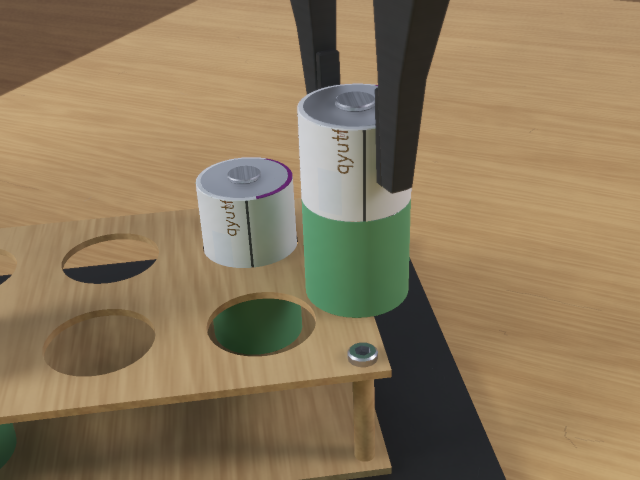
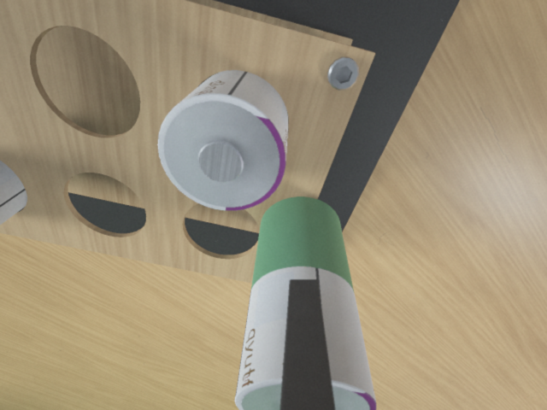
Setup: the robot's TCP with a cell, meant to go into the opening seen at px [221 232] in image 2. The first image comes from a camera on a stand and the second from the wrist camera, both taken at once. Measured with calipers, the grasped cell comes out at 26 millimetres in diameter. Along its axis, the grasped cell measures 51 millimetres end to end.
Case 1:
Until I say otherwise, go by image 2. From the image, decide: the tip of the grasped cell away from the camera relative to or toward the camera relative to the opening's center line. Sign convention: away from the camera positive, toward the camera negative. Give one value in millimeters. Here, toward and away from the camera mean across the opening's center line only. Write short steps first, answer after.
Image 2: tip at (299, 228), opening at (221, 232)
Image 1: tip at (356, 288), opening at (261, 322)
Let g be the gap along the axis, d the offset away from image 2's camera, and s the offset to the right in image 2
s ≈ 25.8 mm
In image 2 it looks -8.6 mm out along the axis: 0.69 g + 0.71 d - 0.14 s = -8.6
In image 1 it looks 6.2 mm out along the axis: 0.81 g - 0.58 d + 0.06 s = 6.2
Solving: g = 0.4 mm, d = -7.4 mm
Answer: -7.4
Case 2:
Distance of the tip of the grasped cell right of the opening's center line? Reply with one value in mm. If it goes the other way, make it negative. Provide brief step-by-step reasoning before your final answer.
Tip at (299, 228), opening at (221, 232)
Gap along the axis ≈ 0.4 mm
Pushed straight in, it lands at (299, 227)
Its miss has a component of 76.8 px right
Scale that way ≈ 2.98 px/mm
Offset = 76.8 / 2.98 = 25.8 mm
Answer: 25.8
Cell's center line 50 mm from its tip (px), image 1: (355, 104)
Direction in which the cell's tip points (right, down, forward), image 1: [0.03, 0.85, 0.53]
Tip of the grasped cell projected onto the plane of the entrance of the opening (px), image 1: (356, 289)
